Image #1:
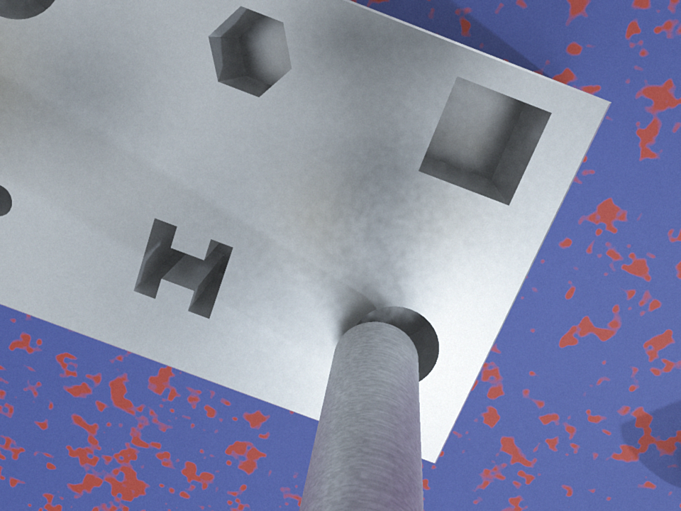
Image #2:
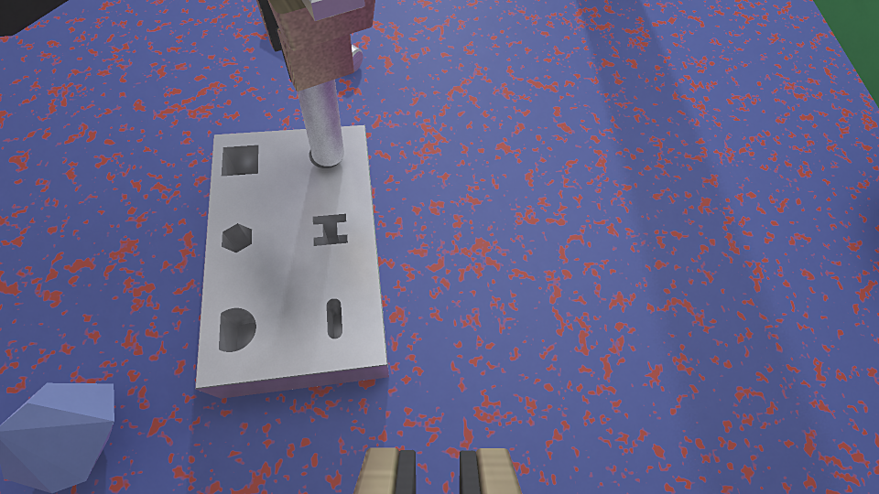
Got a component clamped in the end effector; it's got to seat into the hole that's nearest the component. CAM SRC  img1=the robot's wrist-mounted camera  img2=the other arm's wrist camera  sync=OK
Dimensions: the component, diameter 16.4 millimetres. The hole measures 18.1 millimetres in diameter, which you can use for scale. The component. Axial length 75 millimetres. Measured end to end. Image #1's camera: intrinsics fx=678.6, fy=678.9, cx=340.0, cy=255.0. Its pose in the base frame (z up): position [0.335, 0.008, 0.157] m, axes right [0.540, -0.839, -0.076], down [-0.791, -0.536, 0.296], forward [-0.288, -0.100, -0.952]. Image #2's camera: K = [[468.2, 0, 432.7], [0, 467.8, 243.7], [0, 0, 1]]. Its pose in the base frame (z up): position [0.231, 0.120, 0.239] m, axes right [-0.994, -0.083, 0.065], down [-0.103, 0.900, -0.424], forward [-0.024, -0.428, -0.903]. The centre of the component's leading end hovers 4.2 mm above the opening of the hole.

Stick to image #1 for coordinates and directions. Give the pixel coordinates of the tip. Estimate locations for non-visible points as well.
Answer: (375, 357)
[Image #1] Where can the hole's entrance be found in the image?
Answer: (394, 348)
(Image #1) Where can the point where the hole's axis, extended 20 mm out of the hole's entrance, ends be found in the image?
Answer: (394, 397)
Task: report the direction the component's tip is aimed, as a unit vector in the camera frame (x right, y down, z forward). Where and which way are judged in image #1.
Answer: [0.09, -0.32, 0.94]
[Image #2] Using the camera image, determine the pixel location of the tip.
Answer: (328, 154)
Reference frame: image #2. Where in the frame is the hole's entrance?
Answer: (326, 154)
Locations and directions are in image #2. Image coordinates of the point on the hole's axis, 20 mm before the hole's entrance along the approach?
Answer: (320, 129)
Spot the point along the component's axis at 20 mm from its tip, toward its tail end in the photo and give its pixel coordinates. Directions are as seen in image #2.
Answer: (323, 129)
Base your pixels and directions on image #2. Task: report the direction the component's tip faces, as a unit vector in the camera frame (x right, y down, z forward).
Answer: [-0.10, 0.42, 0.90]
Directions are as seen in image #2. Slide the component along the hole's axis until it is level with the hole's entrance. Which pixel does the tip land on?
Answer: (329, 159)
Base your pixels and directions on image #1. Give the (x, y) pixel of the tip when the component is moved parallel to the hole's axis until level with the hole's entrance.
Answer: (376, 348)
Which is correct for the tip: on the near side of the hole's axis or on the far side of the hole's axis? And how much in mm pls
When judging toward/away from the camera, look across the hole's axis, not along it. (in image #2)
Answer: 3.4 mm to the near side
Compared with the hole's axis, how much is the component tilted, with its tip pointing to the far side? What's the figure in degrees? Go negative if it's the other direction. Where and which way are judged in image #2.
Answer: 1
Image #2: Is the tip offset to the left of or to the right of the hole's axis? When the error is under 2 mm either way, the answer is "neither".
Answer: neither
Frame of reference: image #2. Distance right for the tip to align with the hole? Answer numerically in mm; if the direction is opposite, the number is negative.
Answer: -1.0
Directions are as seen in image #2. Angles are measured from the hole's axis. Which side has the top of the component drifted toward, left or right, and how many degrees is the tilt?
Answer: Right, 2°
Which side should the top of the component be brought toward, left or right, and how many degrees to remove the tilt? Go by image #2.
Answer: Left, 2°
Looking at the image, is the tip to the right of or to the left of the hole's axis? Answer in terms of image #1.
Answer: Left
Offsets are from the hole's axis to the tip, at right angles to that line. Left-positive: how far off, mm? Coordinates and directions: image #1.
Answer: 3.5 mm
